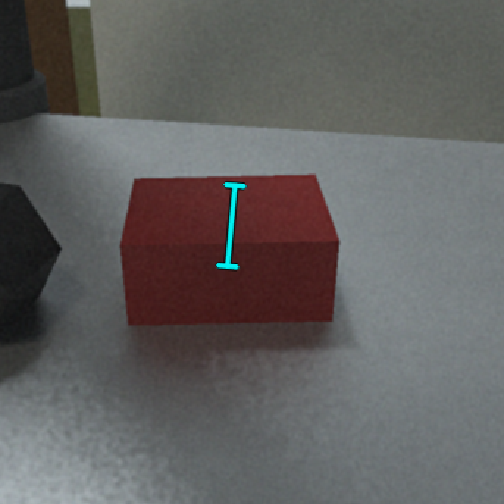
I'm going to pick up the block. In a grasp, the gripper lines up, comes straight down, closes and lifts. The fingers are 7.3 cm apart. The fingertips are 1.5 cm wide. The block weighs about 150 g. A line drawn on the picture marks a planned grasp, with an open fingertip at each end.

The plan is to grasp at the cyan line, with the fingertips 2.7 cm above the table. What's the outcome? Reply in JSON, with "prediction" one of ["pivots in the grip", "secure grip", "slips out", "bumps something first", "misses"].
{"prediction": "secure grip"}
